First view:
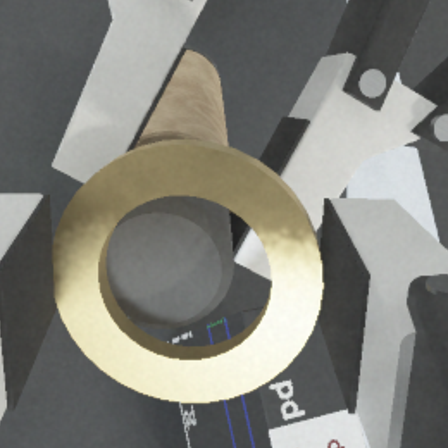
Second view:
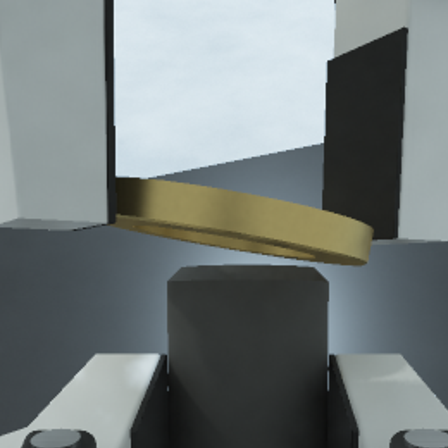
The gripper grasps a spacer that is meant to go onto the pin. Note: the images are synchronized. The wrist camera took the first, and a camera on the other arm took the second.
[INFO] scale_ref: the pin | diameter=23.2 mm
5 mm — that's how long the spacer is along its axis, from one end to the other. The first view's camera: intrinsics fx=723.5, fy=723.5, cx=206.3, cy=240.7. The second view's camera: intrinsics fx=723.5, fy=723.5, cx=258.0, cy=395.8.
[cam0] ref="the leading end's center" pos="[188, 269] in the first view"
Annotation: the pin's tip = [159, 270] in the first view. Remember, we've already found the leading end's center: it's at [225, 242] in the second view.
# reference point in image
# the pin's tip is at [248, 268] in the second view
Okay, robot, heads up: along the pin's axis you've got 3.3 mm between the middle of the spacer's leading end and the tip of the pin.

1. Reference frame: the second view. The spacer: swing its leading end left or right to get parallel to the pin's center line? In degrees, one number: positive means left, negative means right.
-9
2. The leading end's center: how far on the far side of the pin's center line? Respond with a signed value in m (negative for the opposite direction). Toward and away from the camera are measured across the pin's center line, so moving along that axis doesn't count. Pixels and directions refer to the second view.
-0.0036
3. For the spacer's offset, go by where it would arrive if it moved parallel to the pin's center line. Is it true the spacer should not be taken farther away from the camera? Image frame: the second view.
No
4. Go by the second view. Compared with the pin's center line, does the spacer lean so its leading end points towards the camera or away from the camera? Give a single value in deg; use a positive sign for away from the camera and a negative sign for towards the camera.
+2
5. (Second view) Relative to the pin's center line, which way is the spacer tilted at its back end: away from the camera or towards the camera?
towards
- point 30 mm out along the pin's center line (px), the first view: [146, 383]
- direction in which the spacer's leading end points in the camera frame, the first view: [0.12, -0.30, 0.94]
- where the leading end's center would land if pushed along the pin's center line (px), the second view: [225, 266]
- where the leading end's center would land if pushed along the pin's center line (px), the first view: [188, 260]
